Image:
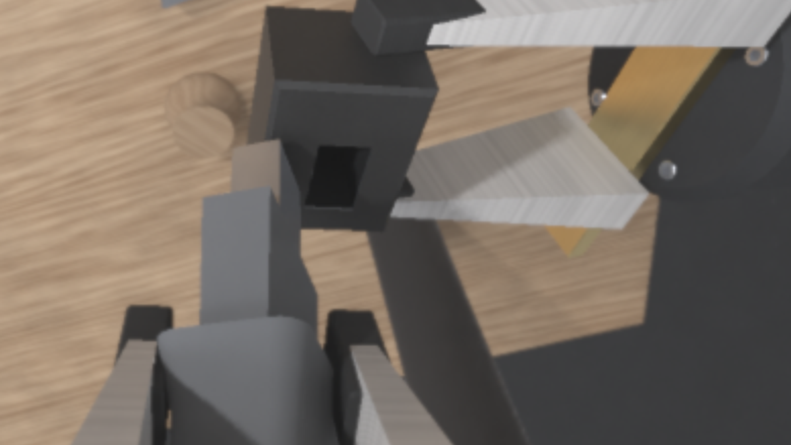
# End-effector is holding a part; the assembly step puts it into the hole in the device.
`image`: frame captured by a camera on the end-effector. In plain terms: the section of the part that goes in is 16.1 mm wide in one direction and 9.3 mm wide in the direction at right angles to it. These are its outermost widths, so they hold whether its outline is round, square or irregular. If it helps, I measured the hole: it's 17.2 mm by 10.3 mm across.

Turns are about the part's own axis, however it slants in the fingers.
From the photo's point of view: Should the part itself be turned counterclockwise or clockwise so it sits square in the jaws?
clockwise
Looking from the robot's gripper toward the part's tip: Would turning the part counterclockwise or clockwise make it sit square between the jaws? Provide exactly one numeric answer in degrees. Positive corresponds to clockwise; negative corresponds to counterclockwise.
20
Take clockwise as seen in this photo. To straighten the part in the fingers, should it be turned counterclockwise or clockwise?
clockwise
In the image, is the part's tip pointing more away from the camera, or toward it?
away
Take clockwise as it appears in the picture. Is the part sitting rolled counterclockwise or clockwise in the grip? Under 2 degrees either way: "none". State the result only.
counterclockwise
